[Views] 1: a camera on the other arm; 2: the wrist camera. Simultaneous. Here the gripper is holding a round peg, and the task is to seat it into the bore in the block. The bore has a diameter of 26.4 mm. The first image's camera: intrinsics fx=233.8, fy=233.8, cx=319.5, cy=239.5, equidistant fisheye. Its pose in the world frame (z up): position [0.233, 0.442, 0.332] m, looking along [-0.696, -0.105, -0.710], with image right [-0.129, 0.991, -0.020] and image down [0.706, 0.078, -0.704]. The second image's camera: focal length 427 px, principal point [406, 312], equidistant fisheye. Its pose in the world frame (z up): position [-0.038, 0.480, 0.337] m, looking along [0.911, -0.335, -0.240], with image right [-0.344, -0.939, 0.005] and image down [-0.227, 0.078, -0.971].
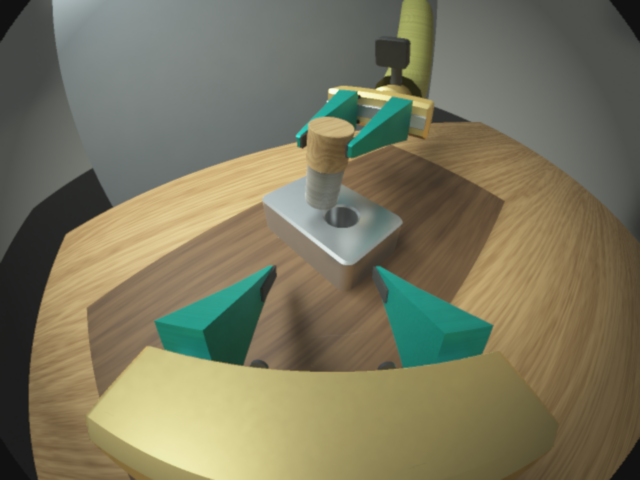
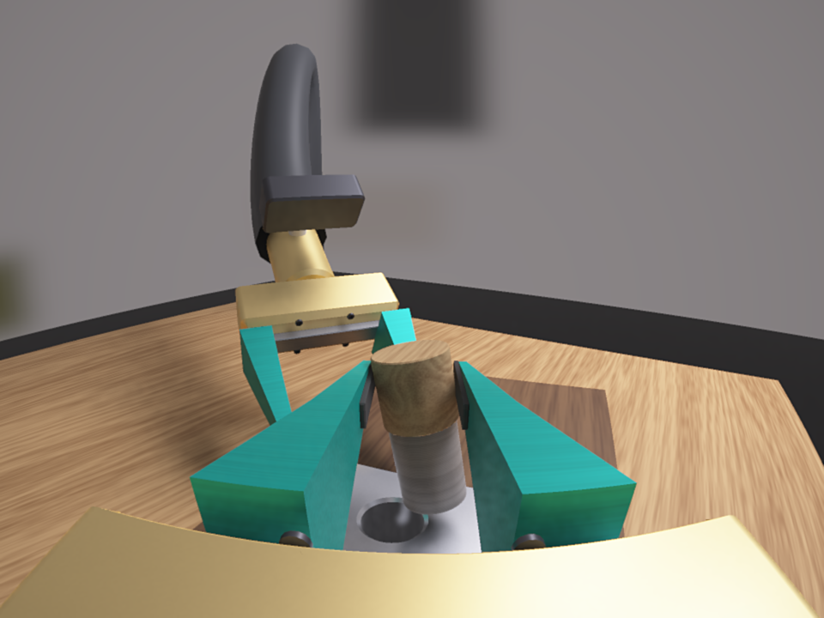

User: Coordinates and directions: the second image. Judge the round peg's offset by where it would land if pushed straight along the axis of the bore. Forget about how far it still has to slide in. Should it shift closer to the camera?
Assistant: Yes
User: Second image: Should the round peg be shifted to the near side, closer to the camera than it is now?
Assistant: Yes
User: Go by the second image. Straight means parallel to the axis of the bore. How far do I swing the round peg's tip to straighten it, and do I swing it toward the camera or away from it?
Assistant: 4°, away from the camera
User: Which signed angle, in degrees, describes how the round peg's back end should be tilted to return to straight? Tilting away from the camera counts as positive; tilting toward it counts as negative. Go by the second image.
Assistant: -4°
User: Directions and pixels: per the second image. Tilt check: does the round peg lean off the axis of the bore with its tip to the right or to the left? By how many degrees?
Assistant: Right, 10°
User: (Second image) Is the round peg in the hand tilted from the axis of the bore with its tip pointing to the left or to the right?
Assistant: Right
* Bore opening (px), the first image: [341, 215]
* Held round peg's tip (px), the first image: [321, 197]
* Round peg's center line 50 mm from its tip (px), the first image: [329, 141]
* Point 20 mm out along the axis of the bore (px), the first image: [342, 194]
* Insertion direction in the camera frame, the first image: [0.02, 0.70, 0.71]
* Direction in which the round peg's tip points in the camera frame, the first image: [-0.10, 0.59, 0.80]
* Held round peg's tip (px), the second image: [434, 495]
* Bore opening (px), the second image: [392, 518]
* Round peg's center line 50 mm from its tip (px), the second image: [414, 380]
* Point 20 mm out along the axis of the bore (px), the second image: [391, 480]
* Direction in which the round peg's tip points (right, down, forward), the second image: [0.17, 0.97, 0.16]
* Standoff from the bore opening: 12.0 mm
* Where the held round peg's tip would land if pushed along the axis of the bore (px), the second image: [433, 517]
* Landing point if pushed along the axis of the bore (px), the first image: [321, 210]
